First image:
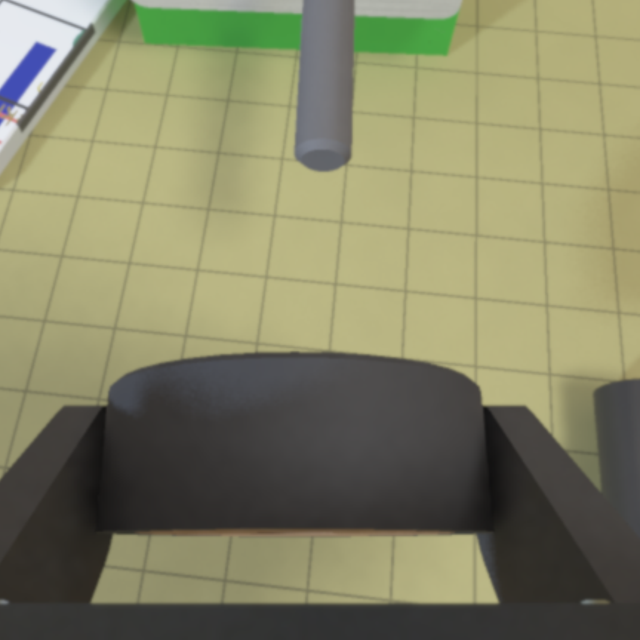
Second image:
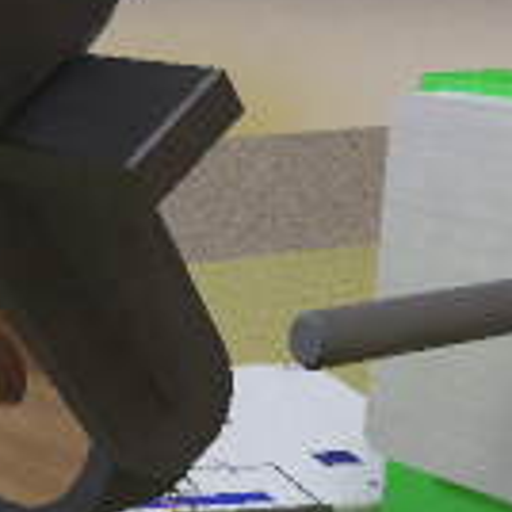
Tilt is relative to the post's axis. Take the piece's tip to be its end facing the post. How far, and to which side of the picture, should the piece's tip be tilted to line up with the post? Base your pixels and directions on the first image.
3° to the right

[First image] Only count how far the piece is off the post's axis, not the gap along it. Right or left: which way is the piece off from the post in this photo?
It's off to the left.

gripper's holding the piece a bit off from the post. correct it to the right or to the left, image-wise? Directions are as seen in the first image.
to the right

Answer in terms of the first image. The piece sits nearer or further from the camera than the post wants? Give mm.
Nearer, 4.3 mm.

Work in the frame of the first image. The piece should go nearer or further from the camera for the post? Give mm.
Further, 4.3 mm.

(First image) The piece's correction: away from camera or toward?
Away from the camera.

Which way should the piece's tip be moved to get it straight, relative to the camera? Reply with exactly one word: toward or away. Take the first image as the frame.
away

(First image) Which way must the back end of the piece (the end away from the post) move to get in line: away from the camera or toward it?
Toward it

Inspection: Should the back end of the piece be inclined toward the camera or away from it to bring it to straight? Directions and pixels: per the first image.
The back end should be inclined 5° toward the camera.
